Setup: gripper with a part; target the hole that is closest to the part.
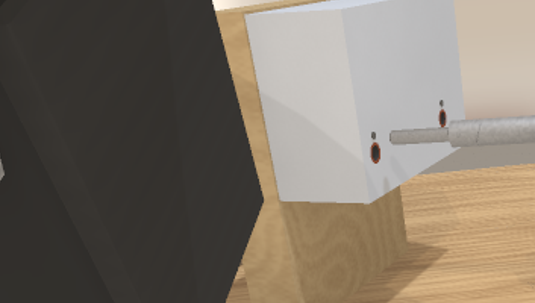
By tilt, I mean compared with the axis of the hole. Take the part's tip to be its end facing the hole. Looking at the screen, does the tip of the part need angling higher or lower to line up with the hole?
Higher
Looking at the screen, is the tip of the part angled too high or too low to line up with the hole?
Too low
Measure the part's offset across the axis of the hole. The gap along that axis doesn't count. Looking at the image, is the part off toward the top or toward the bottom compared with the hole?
It's off toward the top of the image.
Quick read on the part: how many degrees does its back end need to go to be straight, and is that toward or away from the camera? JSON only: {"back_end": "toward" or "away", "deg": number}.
{"back_end": "toward", "deg": 6}
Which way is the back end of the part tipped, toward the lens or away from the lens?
Away from the lens
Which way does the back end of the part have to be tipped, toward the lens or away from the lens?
Toward the lens
